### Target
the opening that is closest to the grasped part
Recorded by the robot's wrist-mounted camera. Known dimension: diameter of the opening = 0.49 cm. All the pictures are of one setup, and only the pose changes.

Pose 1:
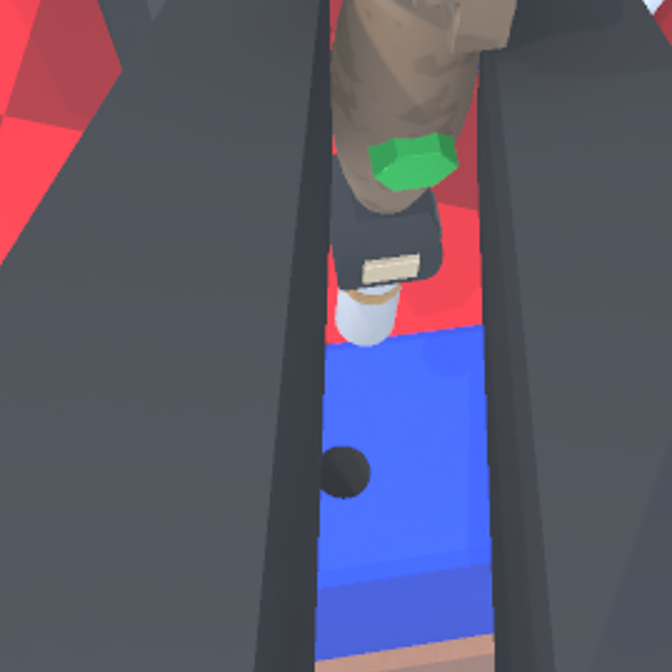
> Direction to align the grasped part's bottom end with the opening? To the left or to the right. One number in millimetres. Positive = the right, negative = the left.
0.8

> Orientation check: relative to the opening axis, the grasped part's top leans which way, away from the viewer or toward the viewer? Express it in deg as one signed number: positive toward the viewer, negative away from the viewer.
2

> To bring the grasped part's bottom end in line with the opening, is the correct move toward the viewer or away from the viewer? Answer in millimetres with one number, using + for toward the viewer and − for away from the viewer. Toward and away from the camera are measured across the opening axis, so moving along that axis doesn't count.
4.0
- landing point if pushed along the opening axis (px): (342, 427)

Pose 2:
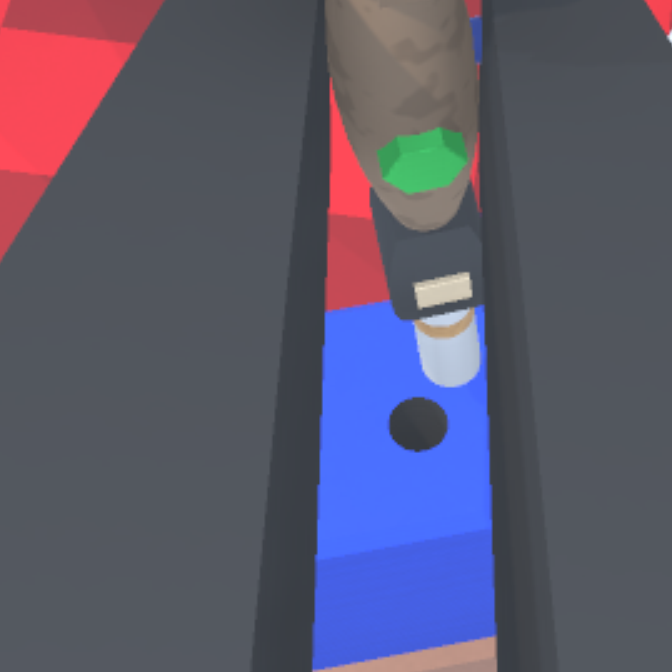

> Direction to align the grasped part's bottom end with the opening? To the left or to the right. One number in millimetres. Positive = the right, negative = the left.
-2.7

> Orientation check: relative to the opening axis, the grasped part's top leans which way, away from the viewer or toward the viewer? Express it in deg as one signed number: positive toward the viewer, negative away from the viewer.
2

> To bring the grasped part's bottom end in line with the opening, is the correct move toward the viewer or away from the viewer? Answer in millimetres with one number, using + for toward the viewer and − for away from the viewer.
0.7
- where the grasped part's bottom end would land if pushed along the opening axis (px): (451, 415)

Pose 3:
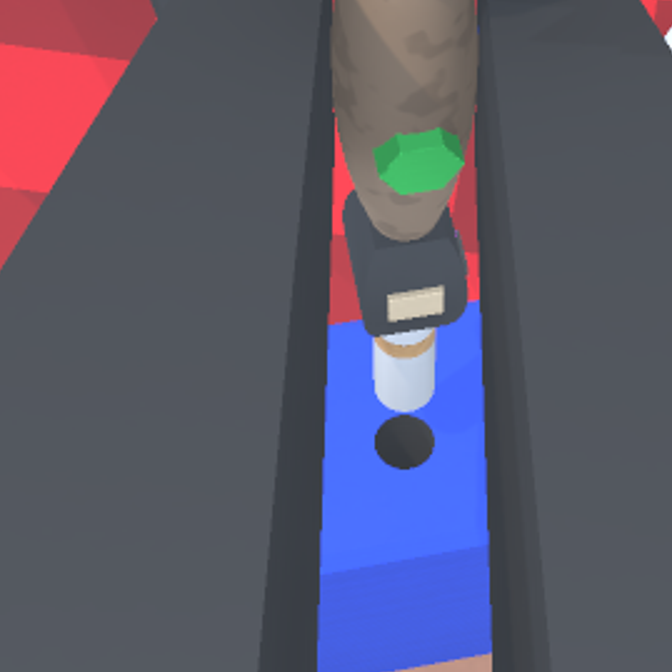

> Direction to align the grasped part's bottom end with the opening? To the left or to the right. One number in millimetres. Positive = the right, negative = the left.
0.0

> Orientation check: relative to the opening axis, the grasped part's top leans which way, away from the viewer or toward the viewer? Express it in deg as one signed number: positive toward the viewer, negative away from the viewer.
0

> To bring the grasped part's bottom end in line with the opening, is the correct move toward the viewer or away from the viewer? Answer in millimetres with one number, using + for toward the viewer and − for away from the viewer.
0.0
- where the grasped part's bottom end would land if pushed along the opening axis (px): (404, 441)
